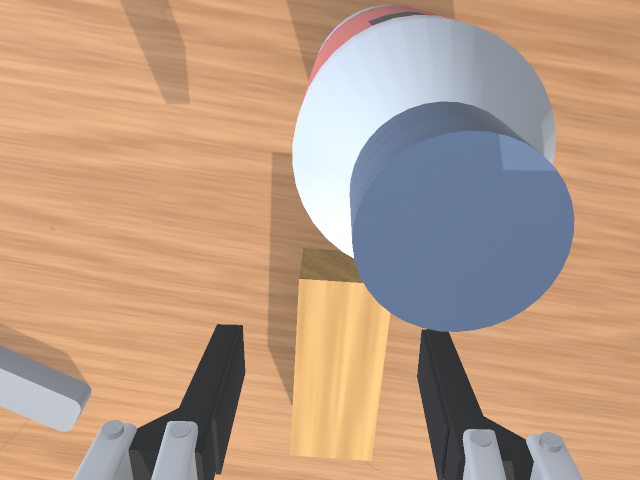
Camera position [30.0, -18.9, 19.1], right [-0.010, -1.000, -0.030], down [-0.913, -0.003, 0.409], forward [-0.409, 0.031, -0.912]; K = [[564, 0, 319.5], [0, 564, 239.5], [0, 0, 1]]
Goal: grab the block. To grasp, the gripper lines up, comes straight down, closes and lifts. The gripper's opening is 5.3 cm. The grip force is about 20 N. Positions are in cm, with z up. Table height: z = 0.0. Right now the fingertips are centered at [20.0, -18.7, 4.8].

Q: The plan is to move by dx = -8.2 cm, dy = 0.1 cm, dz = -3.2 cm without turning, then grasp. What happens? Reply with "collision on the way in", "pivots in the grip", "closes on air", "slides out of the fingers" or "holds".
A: closes on air

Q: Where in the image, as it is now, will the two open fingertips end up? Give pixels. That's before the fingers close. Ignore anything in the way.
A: [265, 468] and [393, 471]

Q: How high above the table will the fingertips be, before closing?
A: 1.6 cm

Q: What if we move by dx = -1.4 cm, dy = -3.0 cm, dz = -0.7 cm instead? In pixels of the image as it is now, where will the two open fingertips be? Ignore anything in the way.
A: [341, 372] and [505, 377]

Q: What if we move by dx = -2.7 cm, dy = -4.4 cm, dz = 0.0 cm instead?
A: [386, 419] and [553, 424]

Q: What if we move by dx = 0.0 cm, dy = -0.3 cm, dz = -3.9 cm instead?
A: [268, 286] and [413, 289]

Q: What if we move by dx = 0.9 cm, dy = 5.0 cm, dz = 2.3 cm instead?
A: [39, 371] and [240, 376]

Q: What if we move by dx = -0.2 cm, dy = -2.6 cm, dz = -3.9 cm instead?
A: [331, 292] and [477, 295]

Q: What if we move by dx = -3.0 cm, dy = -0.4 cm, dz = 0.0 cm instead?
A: [263, 427] and [427, 431]

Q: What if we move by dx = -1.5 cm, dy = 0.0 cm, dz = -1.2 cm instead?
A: [252, 366] and [411, 370]
